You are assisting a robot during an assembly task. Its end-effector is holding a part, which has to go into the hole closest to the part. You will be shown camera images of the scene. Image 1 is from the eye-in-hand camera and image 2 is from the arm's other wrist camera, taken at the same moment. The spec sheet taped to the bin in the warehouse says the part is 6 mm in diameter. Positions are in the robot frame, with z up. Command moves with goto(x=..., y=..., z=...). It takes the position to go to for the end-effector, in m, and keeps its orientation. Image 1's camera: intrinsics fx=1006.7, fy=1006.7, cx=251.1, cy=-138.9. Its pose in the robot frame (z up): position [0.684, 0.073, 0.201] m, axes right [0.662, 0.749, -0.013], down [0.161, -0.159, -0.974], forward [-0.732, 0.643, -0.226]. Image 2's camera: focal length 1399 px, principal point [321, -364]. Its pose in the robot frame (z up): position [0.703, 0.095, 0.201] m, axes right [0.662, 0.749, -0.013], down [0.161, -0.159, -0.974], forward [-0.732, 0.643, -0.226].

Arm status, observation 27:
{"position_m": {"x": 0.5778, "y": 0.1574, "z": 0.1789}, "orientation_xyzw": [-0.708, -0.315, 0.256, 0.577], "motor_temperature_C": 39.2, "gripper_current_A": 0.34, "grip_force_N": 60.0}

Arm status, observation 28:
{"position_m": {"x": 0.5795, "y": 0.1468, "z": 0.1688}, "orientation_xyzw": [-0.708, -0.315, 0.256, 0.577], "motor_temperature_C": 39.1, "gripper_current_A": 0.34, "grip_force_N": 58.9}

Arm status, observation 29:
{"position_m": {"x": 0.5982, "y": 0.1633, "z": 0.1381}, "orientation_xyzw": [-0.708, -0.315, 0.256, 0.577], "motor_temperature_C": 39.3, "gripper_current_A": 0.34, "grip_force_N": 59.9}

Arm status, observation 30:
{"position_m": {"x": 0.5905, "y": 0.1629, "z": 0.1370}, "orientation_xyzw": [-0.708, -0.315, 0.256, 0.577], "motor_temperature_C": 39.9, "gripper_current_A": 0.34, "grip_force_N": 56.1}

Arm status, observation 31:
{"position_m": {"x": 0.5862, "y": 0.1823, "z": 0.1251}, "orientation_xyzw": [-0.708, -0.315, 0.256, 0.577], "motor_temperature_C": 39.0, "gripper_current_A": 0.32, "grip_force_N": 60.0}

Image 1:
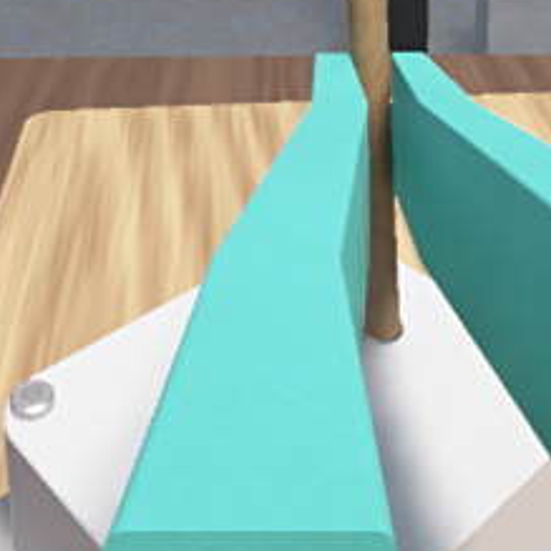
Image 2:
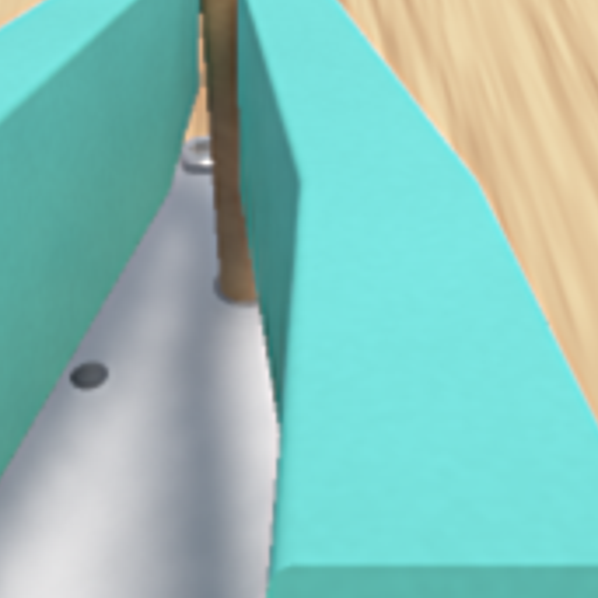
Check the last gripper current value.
0.32 A
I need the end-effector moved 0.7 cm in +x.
goto(x=0.5932, y=0.1823, z=0.1251)
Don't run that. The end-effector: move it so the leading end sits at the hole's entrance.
goto(x=0.5835, y=0.1846, z=0.1236)
